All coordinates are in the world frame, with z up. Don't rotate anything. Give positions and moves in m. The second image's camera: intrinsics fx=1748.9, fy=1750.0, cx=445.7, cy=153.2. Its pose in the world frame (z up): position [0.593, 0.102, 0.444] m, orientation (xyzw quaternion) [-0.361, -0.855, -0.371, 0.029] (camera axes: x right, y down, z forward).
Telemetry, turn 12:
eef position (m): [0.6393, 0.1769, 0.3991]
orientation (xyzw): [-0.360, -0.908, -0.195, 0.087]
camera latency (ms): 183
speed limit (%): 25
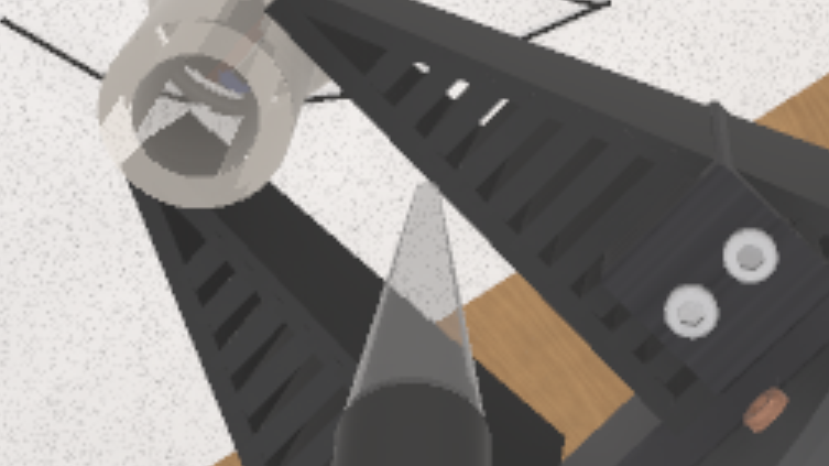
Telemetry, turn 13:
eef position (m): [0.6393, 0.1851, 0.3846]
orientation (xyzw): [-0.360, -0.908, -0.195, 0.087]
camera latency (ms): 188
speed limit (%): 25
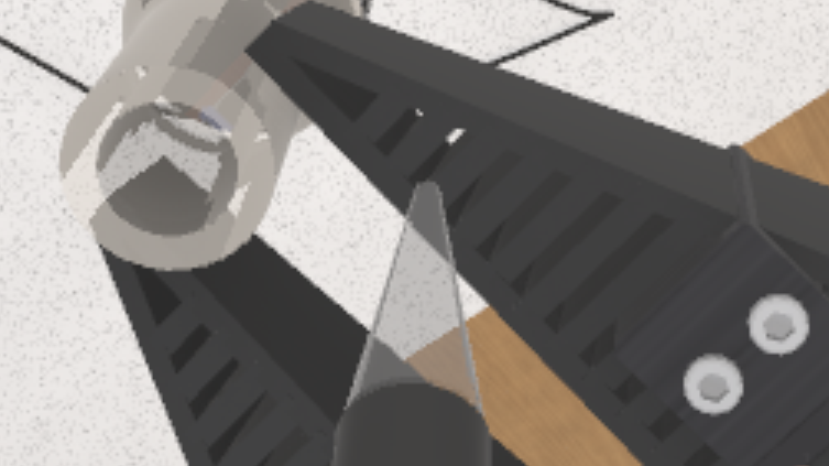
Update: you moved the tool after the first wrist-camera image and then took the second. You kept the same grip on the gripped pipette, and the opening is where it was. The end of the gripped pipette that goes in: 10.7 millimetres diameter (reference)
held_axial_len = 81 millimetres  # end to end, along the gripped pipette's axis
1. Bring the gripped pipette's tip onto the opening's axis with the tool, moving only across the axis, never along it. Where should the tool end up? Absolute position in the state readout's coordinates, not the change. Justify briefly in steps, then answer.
Now at [0.6393, 0.1851, 0.3846]
Move by [0.0167, -0.0143, -0.0081]
x: 0.6393 + 0.0167 = 0.6560
y: 0.1851 - 0.0143 = 0.1708
z: 0.3846 - 0.0081 = 0.3765
Answer: [0.6560, 0.1708, 0.3765]
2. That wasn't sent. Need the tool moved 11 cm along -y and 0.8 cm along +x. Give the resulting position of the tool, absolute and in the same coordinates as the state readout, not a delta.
[0.6473, 0.0751, 0.3846]
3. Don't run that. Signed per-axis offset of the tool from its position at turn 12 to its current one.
[0.0000, 0.0082, -0.0145]
